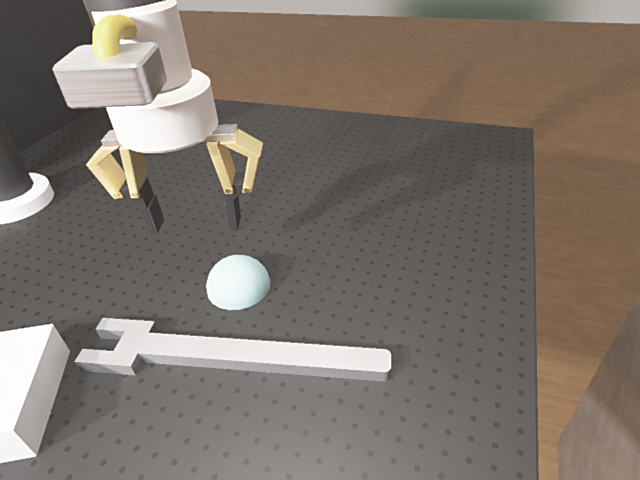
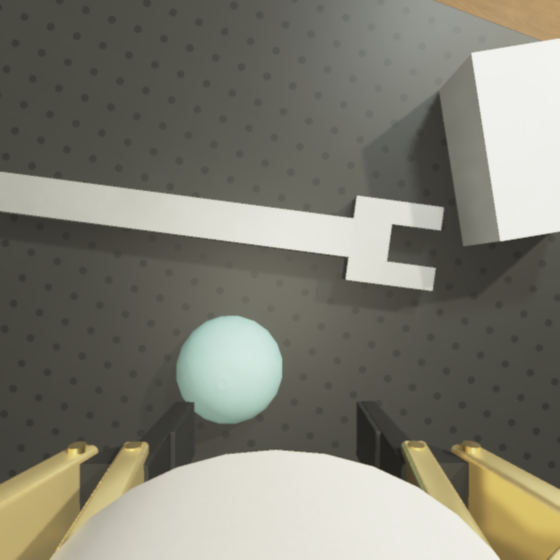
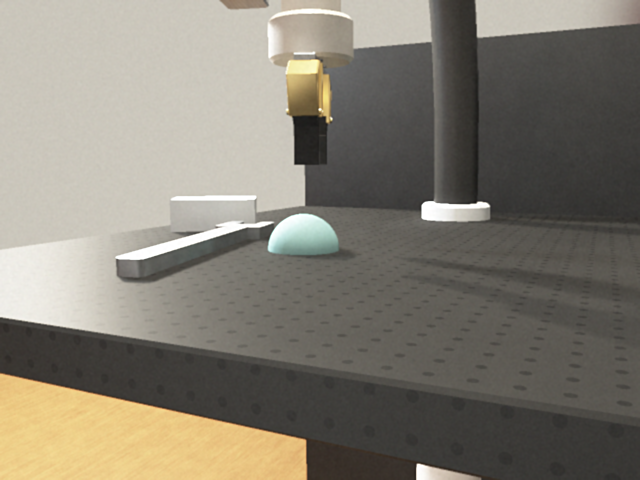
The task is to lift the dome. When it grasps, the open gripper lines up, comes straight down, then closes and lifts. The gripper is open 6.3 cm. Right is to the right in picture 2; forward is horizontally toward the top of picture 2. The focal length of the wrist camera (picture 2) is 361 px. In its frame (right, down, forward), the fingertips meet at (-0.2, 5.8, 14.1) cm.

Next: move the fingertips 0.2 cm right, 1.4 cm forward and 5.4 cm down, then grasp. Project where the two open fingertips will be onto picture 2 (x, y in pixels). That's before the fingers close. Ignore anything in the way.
(220, 359) and (337, 359)

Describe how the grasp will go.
A finger hits the dome on the way in.

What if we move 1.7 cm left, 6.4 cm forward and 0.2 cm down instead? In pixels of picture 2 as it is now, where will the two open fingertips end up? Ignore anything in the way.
(150, 263) and (311, 264)

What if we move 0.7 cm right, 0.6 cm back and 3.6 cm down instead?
(225, 408) and (353, 408)

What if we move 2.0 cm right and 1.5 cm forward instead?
(245, 389) and (406, 389)
